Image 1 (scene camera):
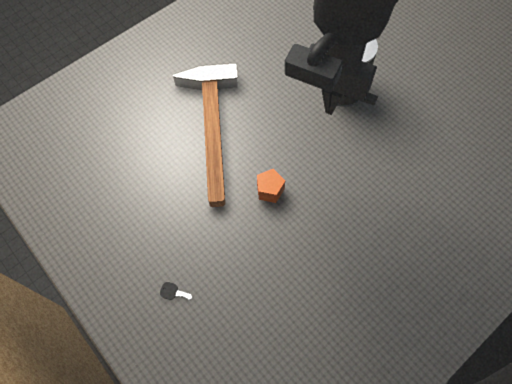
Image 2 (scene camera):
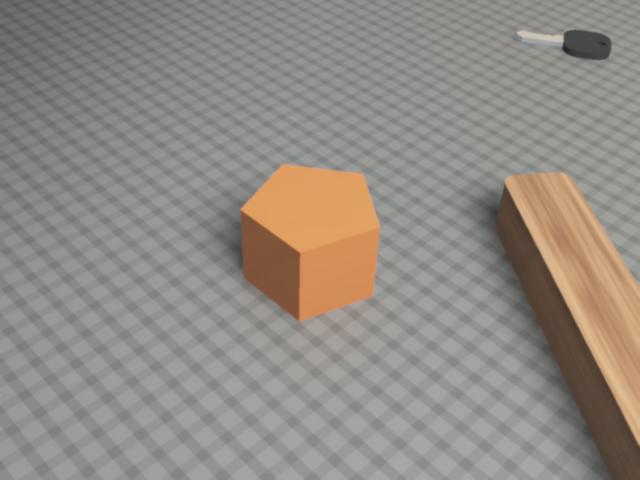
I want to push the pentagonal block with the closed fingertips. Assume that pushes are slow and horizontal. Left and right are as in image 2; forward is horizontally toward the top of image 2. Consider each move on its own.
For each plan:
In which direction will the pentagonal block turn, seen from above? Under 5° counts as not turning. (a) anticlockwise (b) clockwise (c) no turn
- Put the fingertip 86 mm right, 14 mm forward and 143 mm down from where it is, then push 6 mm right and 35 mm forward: a
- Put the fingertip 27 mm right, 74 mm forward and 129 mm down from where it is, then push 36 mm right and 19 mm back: c
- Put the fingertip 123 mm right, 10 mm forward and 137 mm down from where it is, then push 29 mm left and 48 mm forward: a
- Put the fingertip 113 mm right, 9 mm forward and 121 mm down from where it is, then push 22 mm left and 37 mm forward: a
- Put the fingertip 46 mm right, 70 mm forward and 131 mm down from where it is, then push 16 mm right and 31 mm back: a
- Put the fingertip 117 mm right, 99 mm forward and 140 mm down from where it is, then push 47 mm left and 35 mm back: a
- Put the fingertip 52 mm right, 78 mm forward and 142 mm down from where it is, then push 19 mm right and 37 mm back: a
